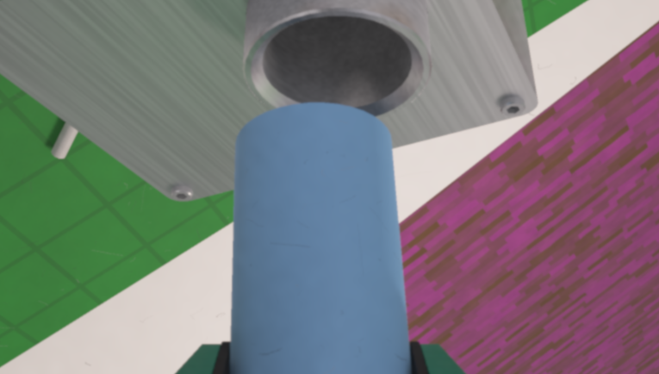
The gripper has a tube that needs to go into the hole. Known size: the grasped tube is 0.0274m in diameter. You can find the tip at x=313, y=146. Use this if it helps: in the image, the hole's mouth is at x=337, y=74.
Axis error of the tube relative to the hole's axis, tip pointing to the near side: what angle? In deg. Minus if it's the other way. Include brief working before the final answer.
If it were straight, the tube would be seen about 57° from end-on
It's seen about 59° from end-on
Its back end leans 59 - 57 = 2° to the far side, so its tip points to the near side
Answer: 2
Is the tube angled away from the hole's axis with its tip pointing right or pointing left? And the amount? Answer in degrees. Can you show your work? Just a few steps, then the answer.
Tip at x=313, y=146
30 mm back along its center line: x=318, y=310
If it were straight, that would be at x=312, y=308
The difference has a component of 6.4 px right
At about 6.39 px/mm, that's 6.4 / 6.39 = 1.0 mm
Its back end leans asin(1.0 / 30) = 2° that way, so its tip points left
Answer: Left, 2 degrees
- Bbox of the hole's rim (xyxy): [262, 23, 412, 116]
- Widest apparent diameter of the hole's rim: 150 px
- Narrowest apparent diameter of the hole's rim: 93 px
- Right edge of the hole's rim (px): x=412, y=74
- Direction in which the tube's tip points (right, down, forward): [-0.03, -0.87, 0.49]
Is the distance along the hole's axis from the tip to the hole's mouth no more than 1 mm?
No
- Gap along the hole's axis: 16.1 mm
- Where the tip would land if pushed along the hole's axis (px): x=314, y=73
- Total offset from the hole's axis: 4.2 mm
